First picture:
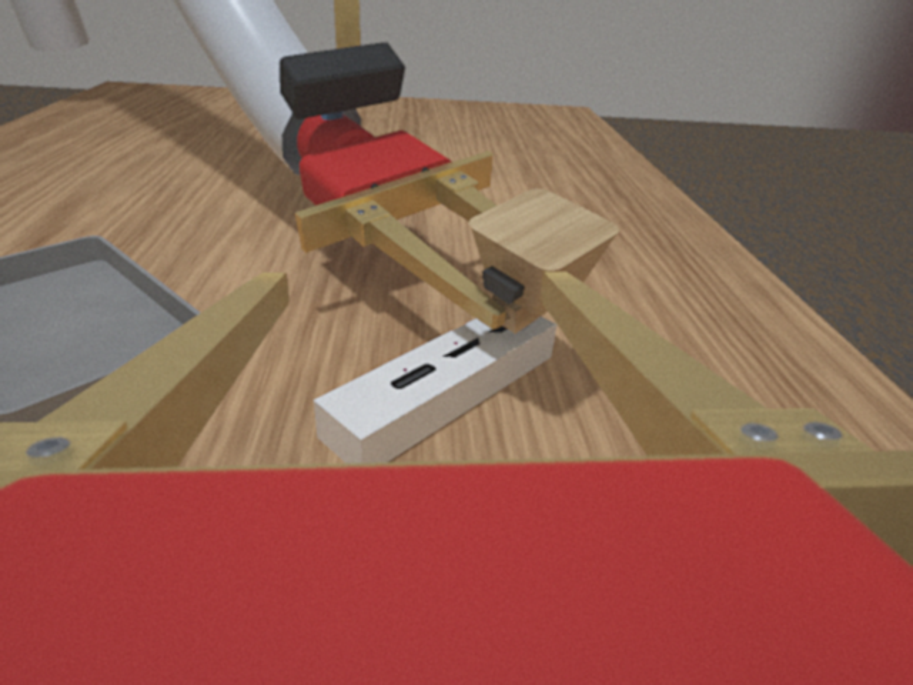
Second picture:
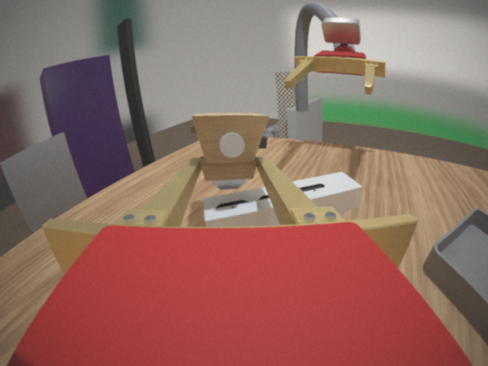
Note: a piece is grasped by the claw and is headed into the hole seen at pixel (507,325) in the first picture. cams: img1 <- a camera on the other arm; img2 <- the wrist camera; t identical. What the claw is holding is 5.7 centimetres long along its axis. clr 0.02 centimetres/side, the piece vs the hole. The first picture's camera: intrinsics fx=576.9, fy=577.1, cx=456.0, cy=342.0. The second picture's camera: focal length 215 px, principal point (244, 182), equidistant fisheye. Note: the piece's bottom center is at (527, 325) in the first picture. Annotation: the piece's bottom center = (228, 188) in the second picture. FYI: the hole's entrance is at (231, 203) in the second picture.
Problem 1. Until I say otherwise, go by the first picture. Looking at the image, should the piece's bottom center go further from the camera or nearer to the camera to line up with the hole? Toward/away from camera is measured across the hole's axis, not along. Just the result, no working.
Further
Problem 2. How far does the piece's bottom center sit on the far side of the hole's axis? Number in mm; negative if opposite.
-7.3
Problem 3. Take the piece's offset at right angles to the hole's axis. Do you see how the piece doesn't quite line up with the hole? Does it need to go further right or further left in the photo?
It needs to go further left.
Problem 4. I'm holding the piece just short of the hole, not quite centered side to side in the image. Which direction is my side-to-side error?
Rightward.
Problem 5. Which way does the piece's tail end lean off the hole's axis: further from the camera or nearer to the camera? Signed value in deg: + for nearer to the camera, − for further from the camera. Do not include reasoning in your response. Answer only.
10
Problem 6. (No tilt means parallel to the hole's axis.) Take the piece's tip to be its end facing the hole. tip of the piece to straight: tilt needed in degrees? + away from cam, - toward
-10°
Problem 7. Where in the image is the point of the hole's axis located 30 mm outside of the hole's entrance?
(514, 272)
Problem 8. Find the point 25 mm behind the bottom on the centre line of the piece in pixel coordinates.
(534, 284)
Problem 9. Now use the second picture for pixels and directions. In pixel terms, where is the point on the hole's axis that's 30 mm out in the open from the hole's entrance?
(226, 166)
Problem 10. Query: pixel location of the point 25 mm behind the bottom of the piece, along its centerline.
(228, 157)
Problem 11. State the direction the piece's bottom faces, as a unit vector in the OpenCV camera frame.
[-0.01, 0.94, 0.35]
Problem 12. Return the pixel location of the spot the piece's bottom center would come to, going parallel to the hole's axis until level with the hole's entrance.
(229, 195)
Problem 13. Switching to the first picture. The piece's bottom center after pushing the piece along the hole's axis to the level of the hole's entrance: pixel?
(526, 335)
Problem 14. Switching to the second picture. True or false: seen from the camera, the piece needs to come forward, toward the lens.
True
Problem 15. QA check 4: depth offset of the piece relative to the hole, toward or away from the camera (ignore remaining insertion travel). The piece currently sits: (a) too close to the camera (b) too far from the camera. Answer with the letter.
b
